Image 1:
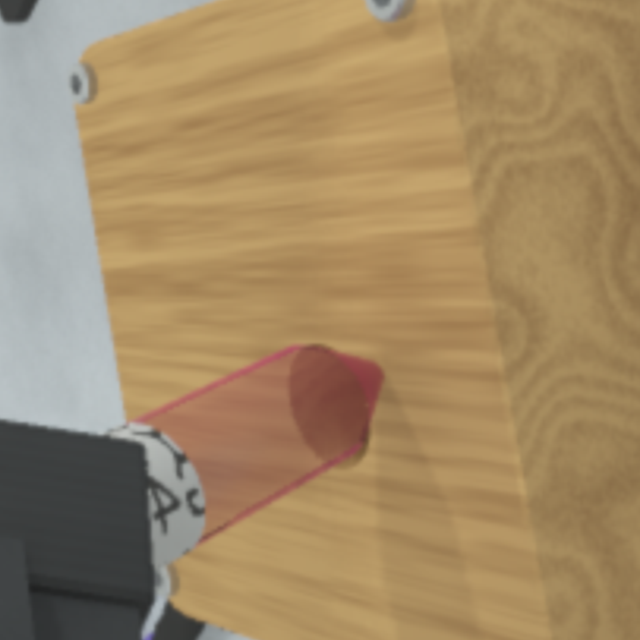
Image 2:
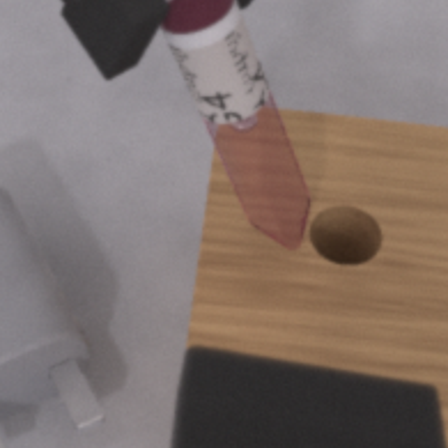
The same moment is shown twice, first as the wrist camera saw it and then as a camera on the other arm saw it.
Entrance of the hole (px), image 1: [328, 406]
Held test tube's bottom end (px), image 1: [370, 373]
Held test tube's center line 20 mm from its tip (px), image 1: [269, 427]
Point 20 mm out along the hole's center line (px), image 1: [183, 440]
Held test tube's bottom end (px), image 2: [293, 244]
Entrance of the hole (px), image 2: [345, 235]
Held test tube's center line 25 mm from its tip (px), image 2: [258, 157]
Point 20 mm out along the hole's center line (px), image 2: [358, 173]
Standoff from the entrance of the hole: 1.2 mm
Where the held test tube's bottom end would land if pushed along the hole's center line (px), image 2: [293, 247]
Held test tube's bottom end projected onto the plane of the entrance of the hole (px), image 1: [379, 371]

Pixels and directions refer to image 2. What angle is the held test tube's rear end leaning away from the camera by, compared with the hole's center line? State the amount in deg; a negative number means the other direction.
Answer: 3.4

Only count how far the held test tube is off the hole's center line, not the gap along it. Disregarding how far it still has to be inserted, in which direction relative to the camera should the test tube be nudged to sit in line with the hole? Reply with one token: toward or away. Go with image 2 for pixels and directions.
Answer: away

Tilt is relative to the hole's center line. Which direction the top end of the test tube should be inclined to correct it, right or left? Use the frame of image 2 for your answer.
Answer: It should be inclined to the right.

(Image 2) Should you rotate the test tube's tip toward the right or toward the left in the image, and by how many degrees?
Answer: Toward the left, 20.0°
